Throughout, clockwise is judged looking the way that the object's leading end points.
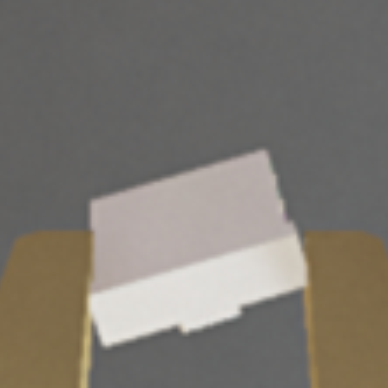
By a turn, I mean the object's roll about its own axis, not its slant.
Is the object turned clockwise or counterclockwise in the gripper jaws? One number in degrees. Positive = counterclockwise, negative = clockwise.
15

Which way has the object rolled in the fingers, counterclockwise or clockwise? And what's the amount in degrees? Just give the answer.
15° counterclockwise
